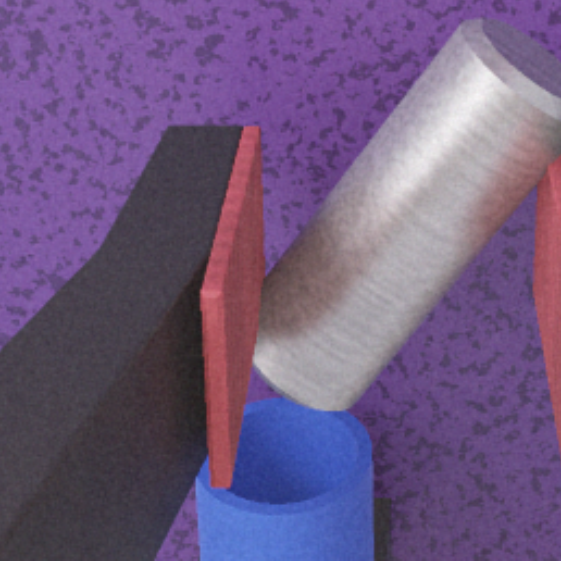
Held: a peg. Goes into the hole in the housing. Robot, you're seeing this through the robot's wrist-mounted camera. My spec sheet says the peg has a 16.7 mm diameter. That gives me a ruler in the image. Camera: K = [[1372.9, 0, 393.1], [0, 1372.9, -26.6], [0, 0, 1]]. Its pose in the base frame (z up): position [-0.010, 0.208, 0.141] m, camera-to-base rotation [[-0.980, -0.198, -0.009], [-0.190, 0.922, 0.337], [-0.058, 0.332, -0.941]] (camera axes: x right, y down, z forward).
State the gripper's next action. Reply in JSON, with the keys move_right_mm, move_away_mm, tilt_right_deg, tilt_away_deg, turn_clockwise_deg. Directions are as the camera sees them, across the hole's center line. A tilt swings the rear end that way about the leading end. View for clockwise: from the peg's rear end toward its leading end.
{"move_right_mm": -1.4, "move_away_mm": 3.4, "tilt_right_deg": -35, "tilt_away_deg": 4, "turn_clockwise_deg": 0}

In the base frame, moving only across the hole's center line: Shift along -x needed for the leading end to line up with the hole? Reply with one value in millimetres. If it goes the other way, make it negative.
-1.9

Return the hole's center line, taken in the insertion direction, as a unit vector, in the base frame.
[-0.20, 0.98, 0.00]

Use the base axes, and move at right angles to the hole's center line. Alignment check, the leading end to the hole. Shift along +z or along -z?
-z

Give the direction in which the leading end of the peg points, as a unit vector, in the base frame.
[0.41, 0.91, 0.03]

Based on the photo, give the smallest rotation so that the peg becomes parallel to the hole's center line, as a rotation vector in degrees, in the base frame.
[-2, 0, 36]
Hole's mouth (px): (283, 452)
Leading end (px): (292, 361)
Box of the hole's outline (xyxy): [208, 405, 357, 504]
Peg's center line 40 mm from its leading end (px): (504, 97)
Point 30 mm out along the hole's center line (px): (274, 229)
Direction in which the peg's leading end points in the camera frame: [-0.58, 0.77, 0.27]
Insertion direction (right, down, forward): [0.01, 0.94, 0.33]
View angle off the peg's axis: 59°
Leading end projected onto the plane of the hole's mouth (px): (296, 470)
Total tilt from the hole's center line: 36°
